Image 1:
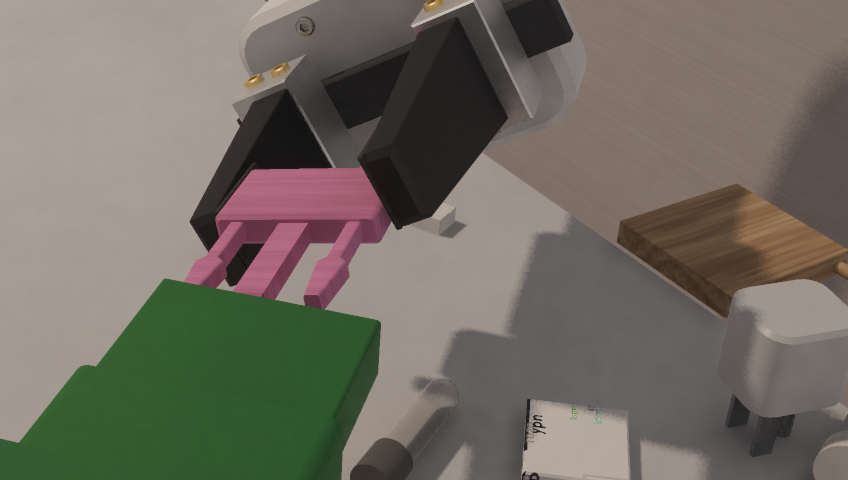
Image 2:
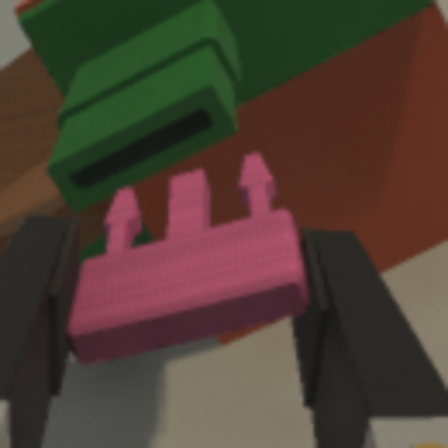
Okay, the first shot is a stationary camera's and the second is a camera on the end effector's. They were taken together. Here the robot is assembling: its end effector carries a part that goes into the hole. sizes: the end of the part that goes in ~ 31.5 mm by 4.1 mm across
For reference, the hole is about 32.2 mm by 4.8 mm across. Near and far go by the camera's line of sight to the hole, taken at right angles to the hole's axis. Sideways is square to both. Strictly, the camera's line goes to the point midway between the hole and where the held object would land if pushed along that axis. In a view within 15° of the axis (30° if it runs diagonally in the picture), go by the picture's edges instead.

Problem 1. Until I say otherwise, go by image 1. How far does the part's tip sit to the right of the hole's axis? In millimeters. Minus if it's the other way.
-5

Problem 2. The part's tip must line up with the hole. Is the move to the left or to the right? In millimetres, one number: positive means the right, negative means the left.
5

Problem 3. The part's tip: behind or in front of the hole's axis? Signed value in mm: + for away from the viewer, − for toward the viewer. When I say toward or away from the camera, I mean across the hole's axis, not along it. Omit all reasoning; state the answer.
9

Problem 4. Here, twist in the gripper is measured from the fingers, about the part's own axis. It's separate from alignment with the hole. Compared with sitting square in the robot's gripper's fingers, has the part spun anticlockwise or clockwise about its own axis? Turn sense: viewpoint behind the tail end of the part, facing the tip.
anticlockwise

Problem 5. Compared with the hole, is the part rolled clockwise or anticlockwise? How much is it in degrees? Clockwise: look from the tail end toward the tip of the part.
clockwise, 12°

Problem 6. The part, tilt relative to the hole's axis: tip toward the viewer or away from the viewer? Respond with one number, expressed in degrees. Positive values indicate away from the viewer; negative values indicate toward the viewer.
0

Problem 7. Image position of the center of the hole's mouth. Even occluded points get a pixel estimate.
(269, 327)

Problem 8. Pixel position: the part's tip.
(248, 303)

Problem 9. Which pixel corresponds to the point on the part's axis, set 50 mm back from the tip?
(328, 181)

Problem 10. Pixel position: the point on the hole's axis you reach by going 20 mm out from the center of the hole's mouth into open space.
(305, 267)

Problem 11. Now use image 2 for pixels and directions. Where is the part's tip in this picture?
(190, 181)

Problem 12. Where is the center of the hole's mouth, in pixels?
(140, 151)

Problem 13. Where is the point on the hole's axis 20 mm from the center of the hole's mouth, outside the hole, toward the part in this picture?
(133, 192)

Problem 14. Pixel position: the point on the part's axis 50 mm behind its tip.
(186, 325)

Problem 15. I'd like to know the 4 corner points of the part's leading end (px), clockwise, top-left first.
(116, 190), (259, 151), (264, 170), (123, 209)

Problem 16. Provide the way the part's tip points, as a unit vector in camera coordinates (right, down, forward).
[0.06, -0.26, 0.96]

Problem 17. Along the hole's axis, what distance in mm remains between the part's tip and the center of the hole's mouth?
13 mm

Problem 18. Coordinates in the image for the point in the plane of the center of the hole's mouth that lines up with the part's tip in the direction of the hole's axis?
(191, 154)

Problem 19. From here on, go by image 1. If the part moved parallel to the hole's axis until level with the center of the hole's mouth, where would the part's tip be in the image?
(222, 343)
